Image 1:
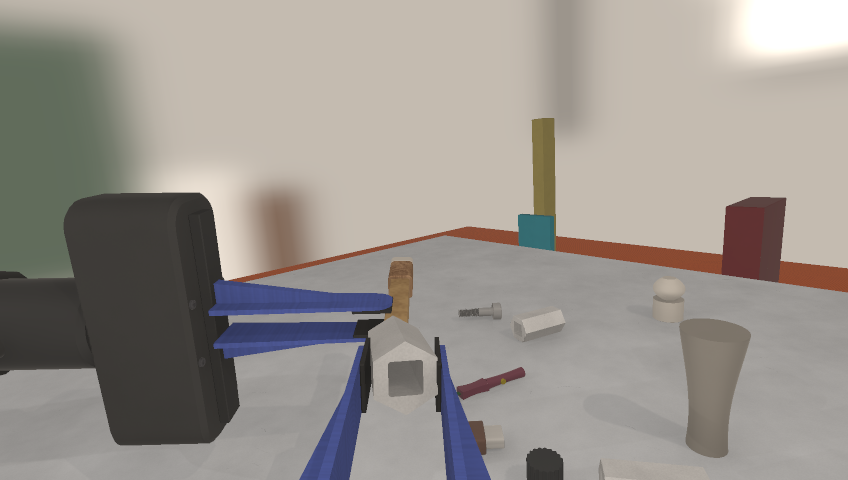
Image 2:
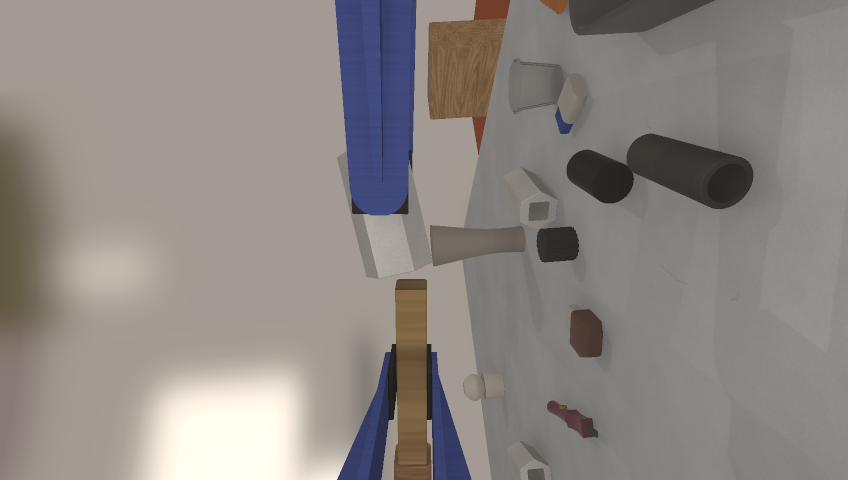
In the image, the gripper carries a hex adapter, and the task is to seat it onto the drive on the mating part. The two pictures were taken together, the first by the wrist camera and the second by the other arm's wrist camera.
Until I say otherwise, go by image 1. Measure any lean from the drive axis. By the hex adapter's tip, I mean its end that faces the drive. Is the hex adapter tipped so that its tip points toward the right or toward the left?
Its tip points toward the left.
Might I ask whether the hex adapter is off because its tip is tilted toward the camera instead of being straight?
No
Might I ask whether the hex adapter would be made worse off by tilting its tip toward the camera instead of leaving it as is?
No
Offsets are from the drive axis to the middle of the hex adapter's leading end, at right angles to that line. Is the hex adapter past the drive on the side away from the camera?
No
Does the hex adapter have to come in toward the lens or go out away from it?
out
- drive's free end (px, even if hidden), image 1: (394, 346)
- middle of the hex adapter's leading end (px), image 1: (393, 343)
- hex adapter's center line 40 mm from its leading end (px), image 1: (402, 370)
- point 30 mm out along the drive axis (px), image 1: (391, 380)
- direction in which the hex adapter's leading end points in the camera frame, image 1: [-0.17, -0.03, 0.99]
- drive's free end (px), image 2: (411, 284)
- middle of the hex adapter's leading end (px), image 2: (399, 269)
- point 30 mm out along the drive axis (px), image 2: (410, 212)
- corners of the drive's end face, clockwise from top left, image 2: (396, 279), (426, 279), (426, 289), (394, 289)
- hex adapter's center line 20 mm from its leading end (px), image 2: (388, 221)
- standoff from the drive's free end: 6 mm
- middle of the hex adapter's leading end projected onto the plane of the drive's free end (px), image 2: (399, 284)
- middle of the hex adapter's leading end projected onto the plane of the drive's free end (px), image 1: (394, 337)
